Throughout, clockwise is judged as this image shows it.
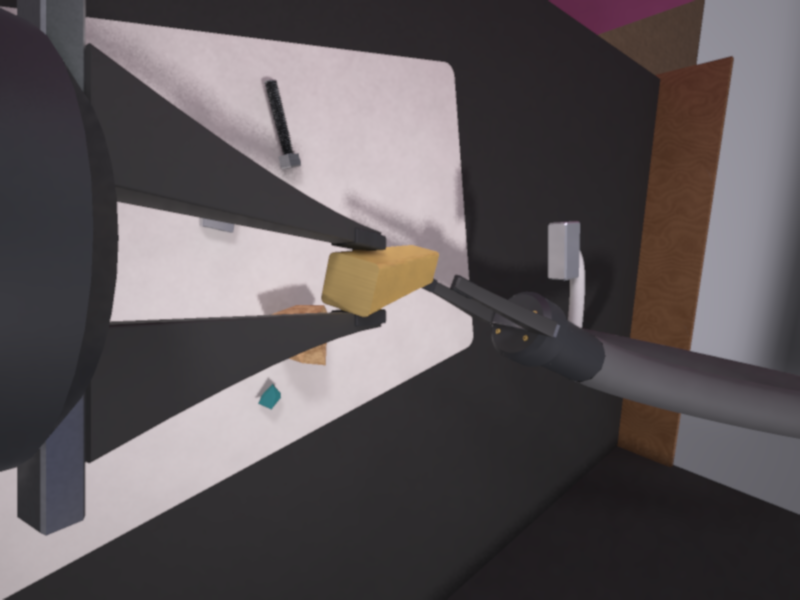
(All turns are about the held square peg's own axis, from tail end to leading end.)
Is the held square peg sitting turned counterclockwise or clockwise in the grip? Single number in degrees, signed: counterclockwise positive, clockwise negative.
-17
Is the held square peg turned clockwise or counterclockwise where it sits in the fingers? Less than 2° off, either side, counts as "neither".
clockwise
